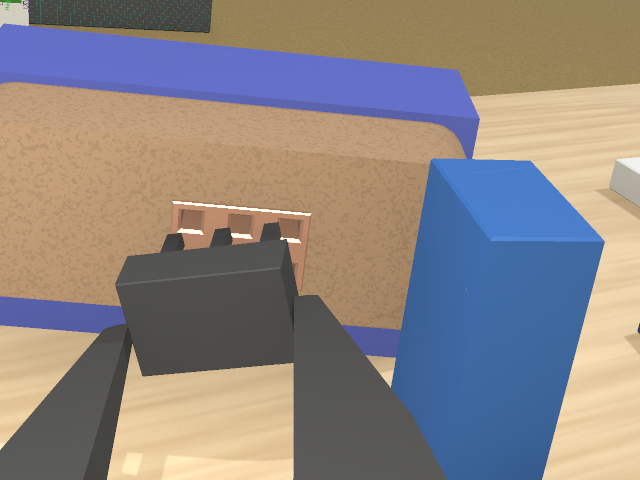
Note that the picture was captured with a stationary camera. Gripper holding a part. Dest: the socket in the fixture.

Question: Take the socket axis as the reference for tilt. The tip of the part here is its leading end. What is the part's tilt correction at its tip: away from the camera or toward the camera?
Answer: The tip needs 3.1° away from the camera.
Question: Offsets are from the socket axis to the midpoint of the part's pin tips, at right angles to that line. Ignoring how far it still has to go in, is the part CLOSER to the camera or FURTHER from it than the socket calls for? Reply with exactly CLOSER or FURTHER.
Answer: FURTHER
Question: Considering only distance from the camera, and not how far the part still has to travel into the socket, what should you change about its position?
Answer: Move it closer to the camera
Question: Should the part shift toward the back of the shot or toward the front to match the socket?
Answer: Toward the front
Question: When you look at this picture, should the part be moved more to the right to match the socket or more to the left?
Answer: right
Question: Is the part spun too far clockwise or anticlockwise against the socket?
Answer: anticlockwise
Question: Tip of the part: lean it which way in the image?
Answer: Left
